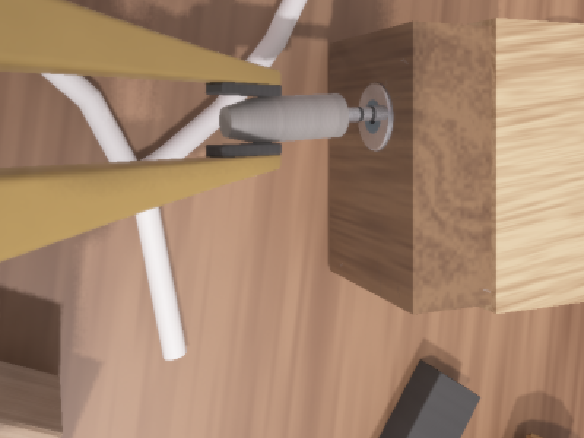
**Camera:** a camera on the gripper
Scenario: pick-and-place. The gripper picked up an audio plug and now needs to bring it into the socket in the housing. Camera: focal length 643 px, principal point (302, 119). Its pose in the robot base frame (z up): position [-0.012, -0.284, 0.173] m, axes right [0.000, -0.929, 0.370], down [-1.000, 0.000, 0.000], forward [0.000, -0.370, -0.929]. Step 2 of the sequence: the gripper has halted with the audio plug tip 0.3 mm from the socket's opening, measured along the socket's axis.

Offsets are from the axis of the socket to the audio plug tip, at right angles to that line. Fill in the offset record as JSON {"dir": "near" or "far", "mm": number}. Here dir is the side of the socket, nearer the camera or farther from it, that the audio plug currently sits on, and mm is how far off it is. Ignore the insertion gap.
{"dir": "near", "mm": 7.4}
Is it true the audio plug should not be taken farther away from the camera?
No
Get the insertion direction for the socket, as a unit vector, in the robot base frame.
[0.00, -1.00, 0.00]
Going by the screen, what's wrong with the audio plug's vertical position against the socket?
It's high
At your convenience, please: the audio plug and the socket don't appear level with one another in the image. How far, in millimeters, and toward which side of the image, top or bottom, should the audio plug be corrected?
Toward the bottom, 1.1 mm
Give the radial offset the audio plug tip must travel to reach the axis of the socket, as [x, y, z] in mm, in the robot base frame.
[-1.0, 0.0, -7.4]
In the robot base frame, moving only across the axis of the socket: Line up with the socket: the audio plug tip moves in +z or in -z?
-z
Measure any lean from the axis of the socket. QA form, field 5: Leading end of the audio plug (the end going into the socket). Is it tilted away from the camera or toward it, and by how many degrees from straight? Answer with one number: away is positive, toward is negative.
8°
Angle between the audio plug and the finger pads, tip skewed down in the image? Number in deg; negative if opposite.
-3
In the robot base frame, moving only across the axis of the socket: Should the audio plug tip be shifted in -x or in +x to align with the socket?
-x
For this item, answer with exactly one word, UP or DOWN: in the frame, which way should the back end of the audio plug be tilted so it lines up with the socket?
UP
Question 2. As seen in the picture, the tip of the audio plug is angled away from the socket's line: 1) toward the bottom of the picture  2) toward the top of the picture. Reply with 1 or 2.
2
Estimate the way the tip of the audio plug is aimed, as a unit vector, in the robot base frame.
[0.05, -0.99, -0.14]
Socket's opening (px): (372, 116)
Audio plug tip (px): (385, 112)
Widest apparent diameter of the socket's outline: 15 px
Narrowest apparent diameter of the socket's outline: 7 px
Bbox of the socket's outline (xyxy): [369, 109, 376, 124]
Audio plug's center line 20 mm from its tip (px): (314, 116)
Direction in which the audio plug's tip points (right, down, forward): [0.87, -0.05, 0.50]
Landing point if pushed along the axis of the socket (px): (387, 112)
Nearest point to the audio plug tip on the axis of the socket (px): (371, 116)
